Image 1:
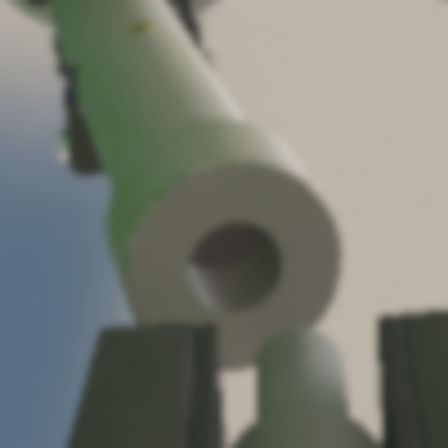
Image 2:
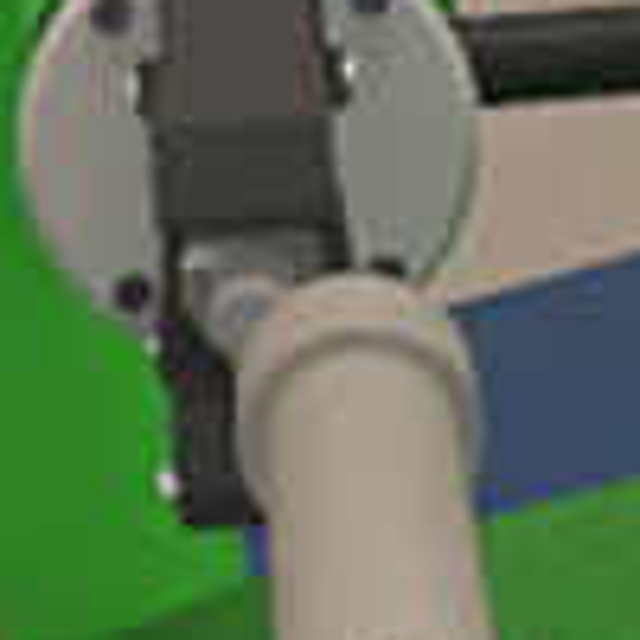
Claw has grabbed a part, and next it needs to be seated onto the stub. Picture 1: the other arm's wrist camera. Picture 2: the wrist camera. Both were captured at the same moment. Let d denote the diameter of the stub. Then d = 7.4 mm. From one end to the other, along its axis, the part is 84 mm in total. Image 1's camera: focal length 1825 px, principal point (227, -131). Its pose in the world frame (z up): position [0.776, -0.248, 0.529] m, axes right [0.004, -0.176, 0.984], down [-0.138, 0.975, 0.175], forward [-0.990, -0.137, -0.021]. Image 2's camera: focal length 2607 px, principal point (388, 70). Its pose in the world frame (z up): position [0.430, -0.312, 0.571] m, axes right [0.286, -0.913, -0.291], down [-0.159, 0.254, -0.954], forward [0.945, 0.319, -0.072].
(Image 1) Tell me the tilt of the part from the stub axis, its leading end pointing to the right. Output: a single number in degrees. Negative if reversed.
12
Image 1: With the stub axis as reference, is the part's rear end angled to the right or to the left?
left
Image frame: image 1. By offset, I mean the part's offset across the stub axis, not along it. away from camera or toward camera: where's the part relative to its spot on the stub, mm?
toward camera, 7.6 mm
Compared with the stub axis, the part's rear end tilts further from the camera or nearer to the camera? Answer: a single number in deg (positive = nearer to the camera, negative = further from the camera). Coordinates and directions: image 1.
-1
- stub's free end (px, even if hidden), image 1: (299, 363)
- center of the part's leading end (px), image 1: (235, 267)
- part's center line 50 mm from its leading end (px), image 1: (143, 86)
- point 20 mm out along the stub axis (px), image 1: (293, 261)
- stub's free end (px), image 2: (252, 324)
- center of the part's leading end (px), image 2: (354, 381)
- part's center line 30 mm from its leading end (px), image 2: (375, 567)
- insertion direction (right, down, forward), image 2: [-0.05, -0.11, 0.99]
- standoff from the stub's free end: 2.1 mm
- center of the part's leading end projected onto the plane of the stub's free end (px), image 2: (353, 376)
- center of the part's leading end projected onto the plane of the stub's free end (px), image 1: (235, 278)
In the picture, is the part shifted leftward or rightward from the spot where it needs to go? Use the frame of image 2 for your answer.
It's shifted rightward.
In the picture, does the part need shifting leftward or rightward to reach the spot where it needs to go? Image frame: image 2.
It needs shifting leftward.
